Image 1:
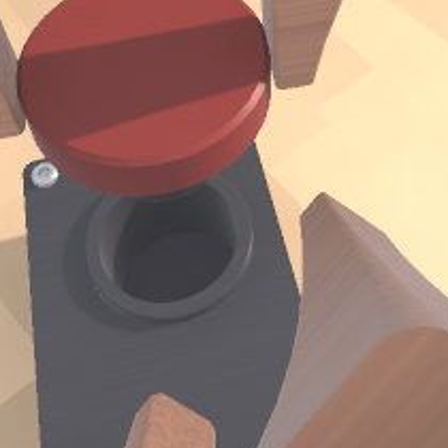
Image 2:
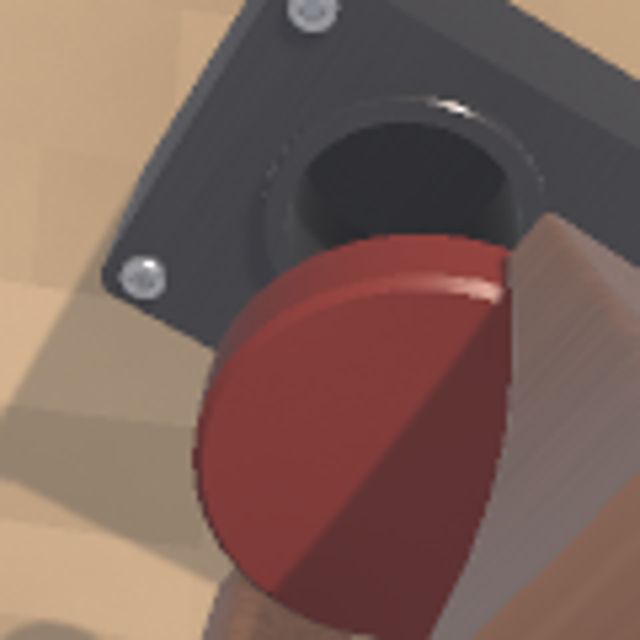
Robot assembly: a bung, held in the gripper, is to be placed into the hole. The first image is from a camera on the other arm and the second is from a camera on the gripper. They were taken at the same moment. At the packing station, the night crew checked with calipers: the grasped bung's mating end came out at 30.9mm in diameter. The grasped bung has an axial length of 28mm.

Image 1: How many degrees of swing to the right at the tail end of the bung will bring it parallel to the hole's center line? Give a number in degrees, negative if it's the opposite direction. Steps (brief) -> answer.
Leading end at [162, 149]
20 mm back along its center line: [149, 86]
If it were straight, that would be at [145, 87]
The difference has a component of 4.3 px to the right
At about 5.7 px/mm, that's 4.3 / 5.7 = 0.8 mm
Its tail end leans asin(0.8 / 20) = 2° that way, so its leading end points to the left
Final answer: -2
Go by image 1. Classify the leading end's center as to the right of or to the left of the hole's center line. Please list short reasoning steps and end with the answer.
Leading end at [162, 149], hole at [168, 236]
Gap along the axis ≈ 32.5 mm
Pushed straight in, it lands at [183, 230]
Its miss has a component of 16.7 px to the right
Scale that way ≈ 4.51 px/mm
Offset = 16.7 / 4.51 = 3.7 mm
Final answer: Right
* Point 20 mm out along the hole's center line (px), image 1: [154, 189]
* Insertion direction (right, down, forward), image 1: [0.07, 0.65, 0.75]
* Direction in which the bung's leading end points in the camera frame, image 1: [0.03, 0.66, 0.75]
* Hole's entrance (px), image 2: [404, 230]
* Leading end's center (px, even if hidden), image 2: [414, 335]
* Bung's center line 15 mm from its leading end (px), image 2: [416, 406]
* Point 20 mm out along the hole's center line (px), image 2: [402, 306]
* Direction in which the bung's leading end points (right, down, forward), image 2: [-0.02, -0.25, 0.97]
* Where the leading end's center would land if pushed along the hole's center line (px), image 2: [416, 208]
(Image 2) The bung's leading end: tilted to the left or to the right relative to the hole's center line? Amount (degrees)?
1° left
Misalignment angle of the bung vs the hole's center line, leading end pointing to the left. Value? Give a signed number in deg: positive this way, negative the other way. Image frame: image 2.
1
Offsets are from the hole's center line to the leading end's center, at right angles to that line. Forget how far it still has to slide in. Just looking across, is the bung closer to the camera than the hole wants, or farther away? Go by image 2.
closer
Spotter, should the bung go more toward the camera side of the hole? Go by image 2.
No
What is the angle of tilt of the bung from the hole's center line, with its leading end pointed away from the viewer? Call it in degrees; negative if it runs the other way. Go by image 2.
2
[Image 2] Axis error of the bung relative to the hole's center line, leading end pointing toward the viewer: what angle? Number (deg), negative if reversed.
-2
